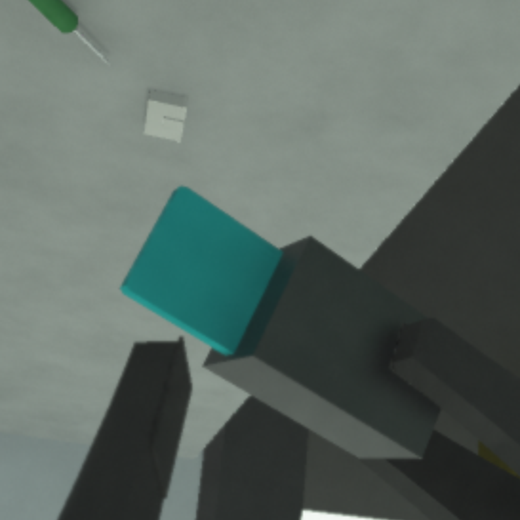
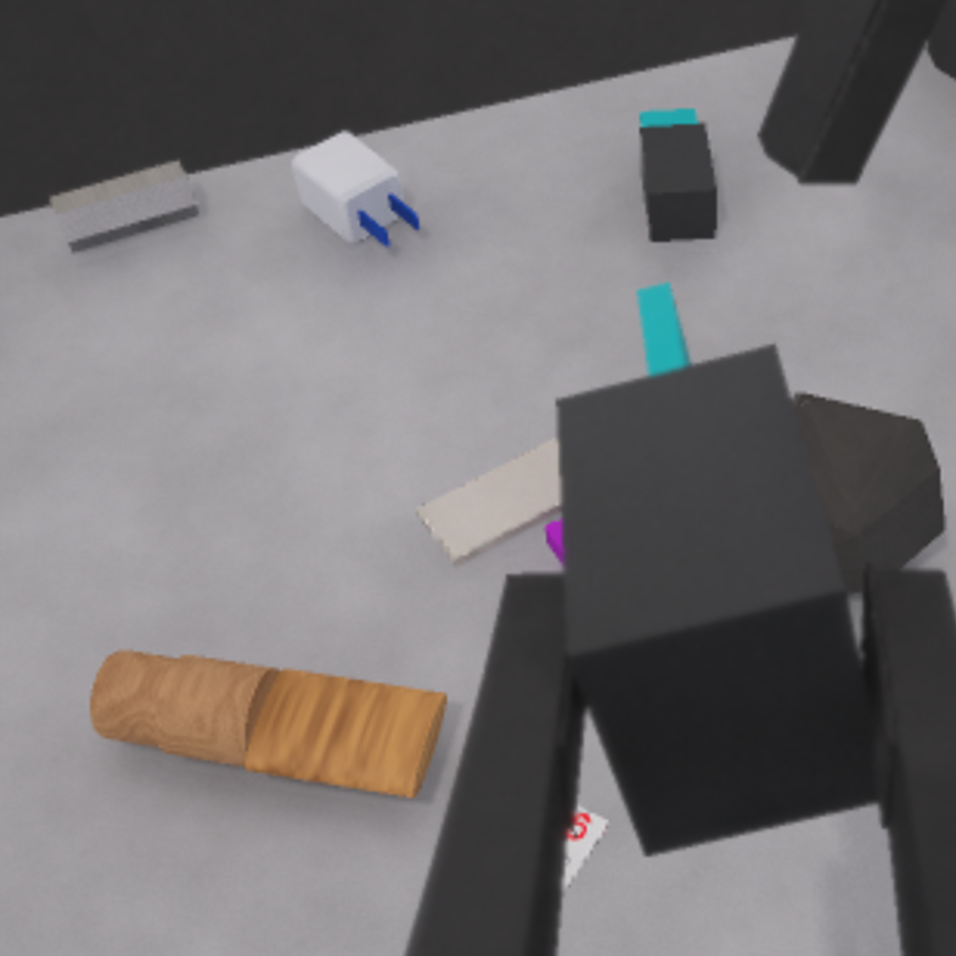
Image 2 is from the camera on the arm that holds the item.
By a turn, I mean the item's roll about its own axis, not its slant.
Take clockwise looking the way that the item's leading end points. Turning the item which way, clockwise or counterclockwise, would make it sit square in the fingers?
Clockwise
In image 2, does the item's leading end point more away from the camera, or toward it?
Away
